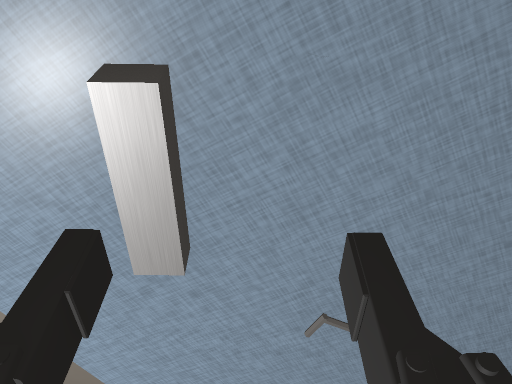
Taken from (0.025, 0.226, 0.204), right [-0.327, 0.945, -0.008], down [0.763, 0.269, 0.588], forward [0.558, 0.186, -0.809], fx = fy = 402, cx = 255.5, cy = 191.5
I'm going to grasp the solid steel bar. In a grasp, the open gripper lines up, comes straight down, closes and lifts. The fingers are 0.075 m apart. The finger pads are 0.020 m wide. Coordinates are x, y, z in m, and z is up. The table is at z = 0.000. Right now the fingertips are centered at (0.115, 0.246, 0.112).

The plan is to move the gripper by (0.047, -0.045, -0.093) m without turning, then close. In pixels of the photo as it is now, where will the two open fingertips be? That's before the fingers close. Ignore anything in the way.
(65, 171) and (201, 173)

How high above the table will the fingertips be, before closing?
0.019 m

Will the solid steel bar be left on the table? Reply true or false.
false

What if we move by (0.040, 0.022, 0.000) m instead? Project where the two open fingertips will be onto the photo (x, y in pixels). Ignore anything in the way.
(152, 337) and (347, 339)

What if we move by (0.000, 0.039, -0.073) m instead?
(235, 165) and (390, 167)
